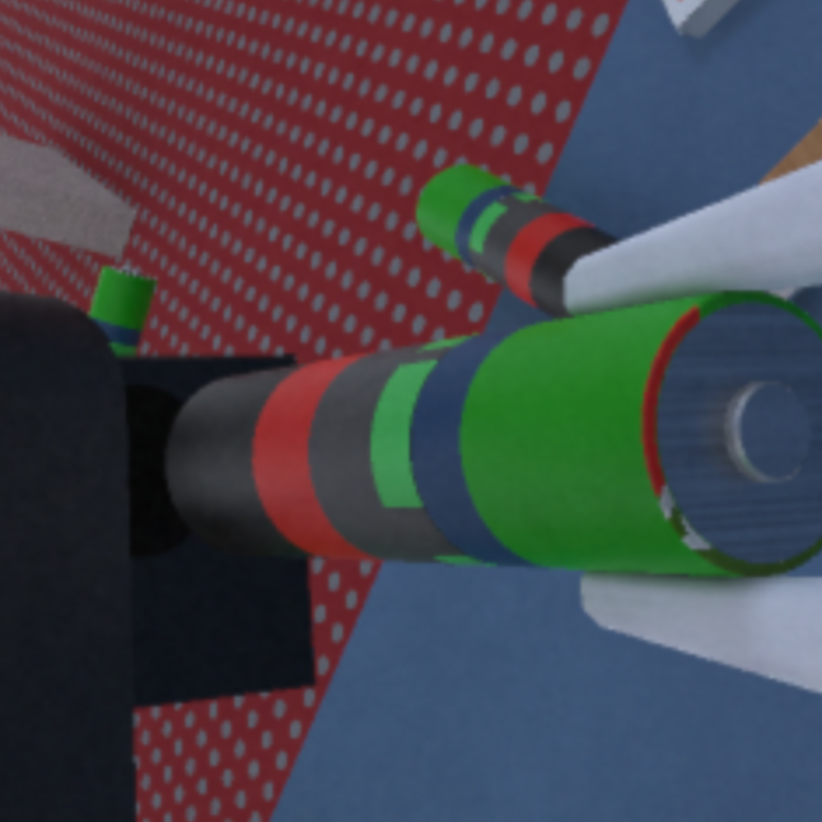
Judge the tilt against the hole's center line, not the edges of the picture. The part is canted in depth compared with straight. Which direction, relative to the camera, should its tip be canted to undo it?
Toward the camera
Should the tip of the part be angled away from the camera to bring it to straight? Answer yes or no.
no
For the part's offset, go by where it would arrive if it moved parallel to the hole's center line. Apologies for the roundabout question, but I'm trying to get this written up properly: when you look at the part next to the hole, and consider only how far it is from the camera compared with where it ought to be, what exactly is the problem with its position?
It's too far from the camera
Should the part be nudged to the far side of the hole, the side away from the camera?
No
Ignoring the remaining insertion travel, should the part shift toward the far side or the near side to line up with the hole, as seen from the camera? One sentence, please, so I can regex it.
It should shift toward the near side.
